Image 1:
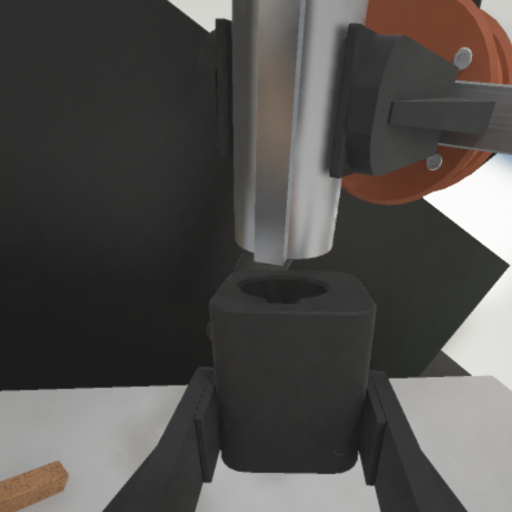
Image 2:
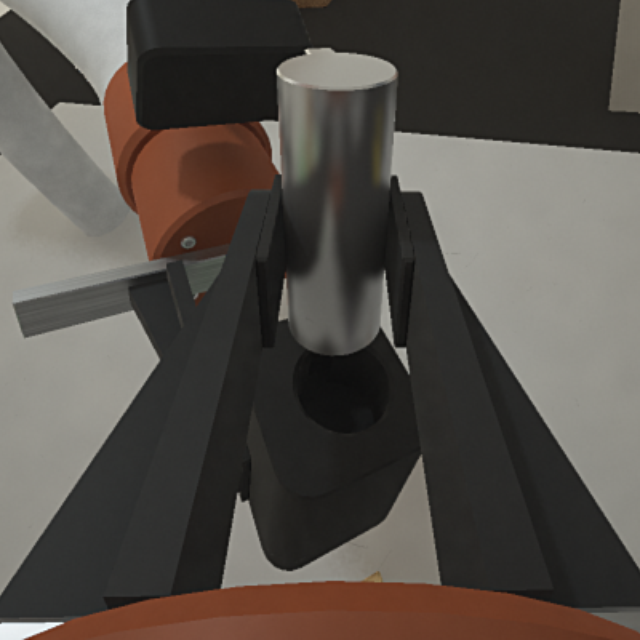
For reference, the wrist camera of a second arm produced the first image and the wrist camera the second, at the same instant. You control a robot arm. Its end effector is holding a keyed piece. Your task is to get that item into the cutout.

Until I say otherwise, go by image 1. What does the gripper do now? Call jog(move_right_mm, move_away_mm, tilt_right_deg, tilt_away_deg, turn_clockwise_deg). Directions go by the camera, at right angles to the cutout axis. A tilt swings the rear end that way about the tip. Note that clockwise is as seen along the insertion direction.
jog(0.0, 8.8, -3, 11, -10)
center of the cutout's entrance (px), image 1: [283, 285]
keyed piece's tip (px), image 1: [283, 242]
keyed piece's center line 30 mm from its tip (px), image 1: [295, 63]
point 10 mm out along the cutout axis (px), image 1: [283, 244]
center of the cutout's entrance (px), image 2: [344, 381]
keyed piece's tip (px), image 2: [334, 319]
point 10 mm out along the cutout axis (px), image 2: [351, 356]
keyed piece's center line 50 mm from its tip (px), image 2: [337, 112]
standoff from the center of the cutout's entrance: 12 mm
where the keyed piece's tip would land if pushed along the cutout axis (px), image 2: [327, 349]
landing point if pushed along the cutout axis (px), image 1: [283, 295]
